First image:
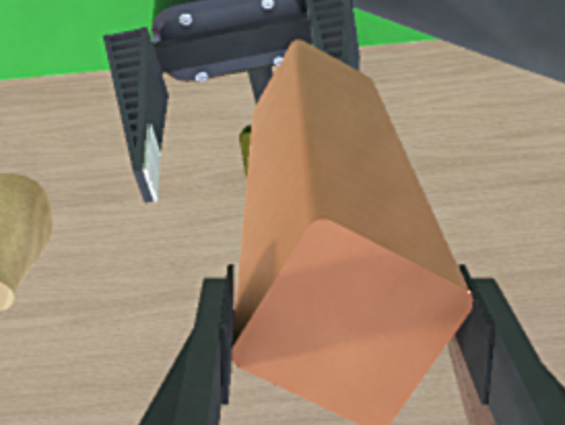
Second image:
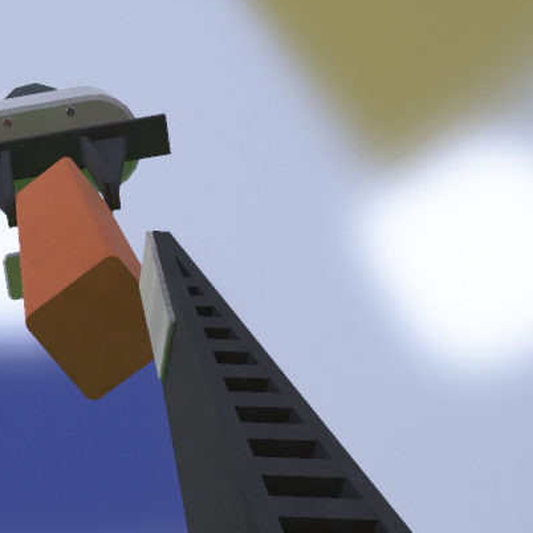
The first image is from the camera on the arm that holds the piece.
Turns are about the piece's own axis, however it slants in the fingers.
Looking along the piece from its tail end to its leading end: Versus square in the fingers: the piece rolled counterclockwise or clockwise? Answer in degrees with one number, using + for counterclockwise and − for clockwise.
-29
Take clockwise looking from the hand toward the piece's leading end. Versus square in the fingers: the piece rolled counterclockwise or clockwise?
clockwise
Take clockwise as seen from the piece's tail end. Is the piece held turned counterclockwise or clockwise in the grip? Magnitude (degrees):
29° clockwise
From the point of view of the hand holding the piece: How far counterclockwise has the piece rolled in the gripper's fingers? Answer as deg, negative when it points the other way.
-29
